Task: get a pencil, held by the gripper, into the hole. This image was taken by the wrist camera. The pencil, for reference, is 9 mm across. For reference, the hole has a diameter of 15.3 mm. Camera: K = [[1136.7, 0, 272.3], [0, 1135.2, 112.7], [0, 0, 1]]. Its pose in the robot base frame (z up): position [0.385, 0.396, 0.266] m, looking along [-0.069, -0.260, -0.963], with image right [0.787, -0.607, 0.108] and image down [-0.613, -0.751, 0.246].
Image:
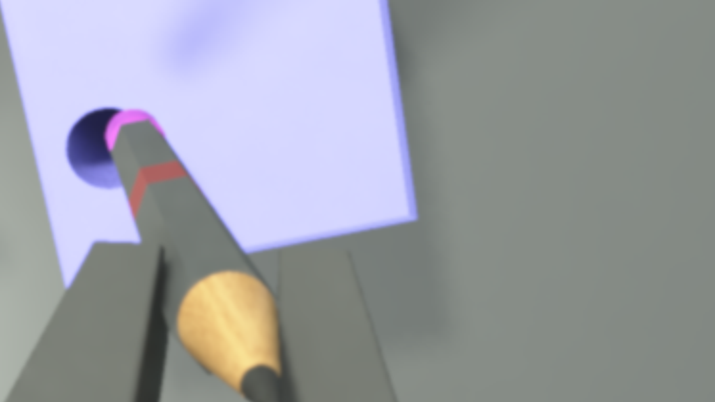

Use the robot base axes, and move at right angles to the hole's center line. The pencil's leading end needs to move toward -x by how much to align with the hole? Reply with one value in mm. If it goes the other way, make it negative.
7.5
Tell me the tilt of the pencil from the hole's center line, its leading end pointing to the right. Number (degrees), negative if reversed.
-4
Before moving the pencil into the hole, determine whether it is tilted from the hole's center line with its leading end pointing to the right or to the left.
Left
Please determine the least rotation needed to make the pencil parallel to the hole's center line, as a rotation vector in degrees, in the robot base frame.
[3, -8, 0]
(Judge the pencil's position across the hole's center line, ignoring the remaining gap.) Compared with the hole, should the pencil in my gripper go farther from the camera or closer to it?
It should go farther from the camera.
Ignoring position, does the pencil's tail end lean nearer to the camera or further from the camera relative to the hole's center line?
Nearer
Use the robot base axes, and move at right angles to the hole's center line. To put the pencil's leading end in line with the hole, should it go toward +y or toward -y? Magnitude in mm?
-y, 2.0 mm
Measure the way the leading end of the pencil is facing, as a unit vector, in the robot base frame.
[-0.14, -0.05, -0.99]
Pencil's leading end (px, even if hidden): (133, 134)
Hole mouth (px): (108, 148)
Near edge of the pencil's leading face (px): (134, 114)
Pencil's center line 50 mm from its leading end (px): (161, 190)
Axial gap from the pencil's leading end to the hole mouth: 13.6 mm
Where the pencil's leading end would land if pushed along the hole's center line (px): (134, 114)
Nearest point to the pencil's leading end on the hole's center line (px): (106, 170)
